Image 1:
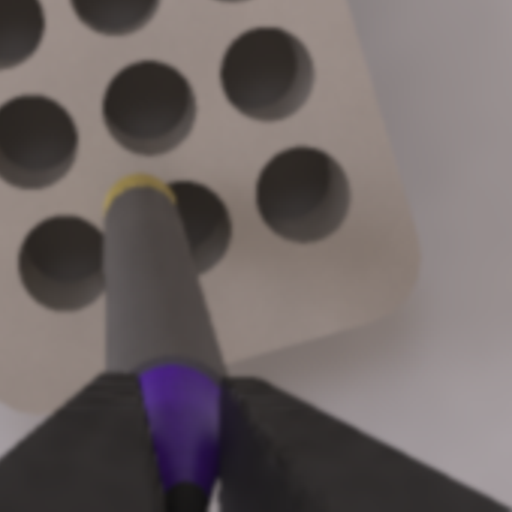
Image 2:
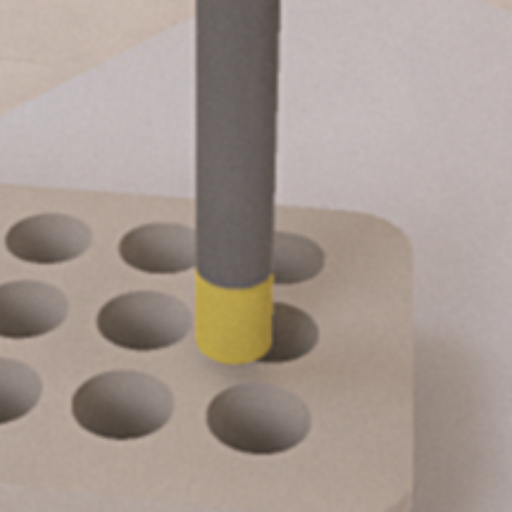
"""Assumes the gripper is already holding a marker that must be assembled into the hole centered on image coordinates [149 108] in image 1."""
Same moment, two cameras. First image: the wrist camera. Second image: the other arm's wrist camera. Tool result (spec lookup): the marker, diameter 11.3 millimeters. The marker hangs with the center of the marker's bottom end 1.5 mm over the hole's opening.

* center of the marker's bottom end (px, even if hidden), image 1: (139, 209)
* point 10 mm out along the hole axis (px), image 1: (151, 114)
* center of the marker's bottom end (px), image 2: (233, 344)
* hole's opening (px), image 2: (144, 319)
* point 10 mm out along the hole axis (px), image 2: (143, 267)
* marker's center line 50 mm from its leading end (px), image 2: (237, 48)
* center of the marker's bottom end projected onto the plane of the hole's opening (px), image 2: (233, 352)
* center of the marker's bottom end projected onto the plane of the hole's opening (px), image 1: (139, 207)
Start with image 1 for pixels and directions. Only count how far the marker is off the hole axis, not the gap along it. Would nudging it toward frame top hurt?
No
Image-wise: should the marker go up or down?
Up
